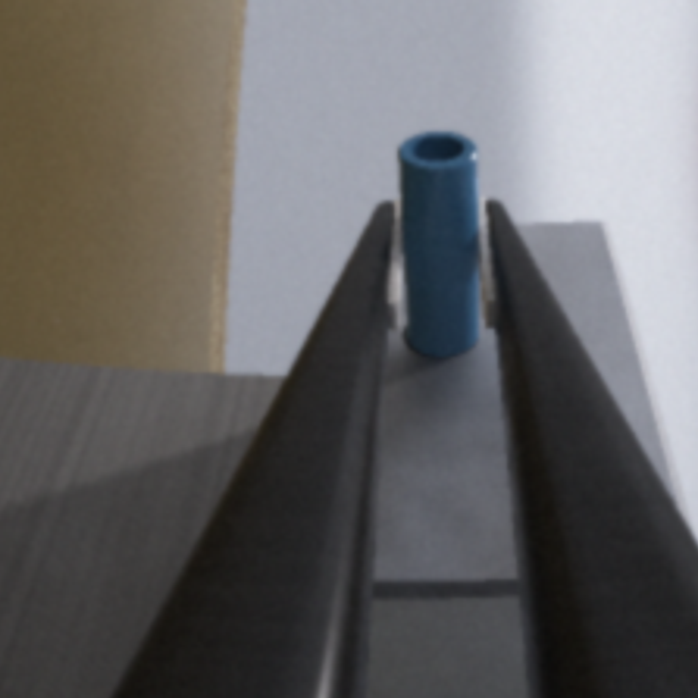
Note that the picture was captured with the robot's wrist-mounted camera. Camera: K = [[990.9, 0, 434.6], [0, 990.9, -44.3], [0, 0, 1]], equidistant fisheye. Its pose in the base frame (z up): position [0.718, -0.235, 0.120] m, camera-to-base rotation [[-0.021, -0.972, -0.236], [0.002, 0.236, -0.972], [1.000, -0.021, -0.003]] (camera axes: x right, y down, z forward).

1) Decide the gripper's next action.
It's lined up and straight, so slide it straight in.
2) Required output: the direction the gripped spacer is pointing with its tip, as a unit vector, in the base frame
[-1.00, -0.07, 0.01]
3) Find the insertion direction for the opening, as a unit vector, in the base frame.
[-1.00, -0.07, 0.00]
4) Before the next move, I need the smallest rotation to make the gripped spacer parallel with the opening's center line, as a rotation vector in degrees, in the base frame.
[0, 0, 0]
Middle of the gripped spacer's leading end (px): (443, 333)
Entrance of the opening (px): (440, 334)
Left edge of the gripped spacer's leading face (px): (407, 334)
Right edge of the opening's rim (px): (479, 332)
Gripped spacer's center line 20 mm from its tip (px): (439, 216)
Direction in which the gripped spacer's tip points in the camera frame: [0.03, 0.95, 0.31]
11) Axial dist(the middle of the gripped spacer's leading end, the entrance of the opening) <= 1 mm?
Yes
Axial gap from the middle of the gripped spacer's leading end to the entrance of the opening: 0 mm
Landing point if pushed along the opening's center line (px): (443, 334)
